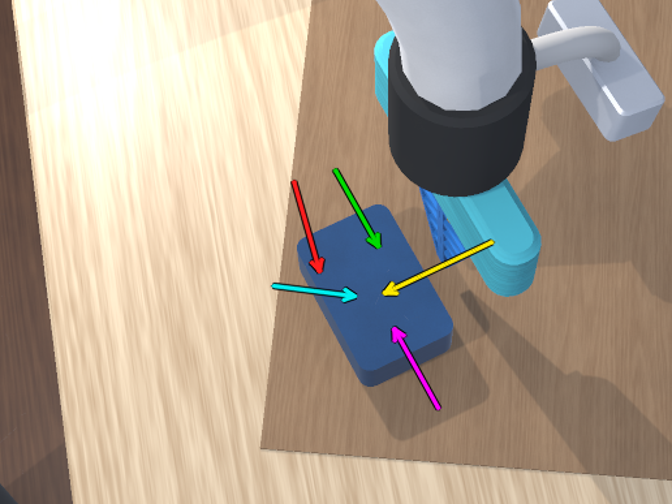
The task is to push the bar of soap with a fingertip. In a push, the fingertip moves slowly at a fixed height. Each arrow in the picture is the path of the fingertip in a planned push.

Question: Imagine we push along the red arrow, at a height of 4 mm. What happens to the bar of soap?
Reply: It slides, and turns counterclockwise by about 15° (seen from above).
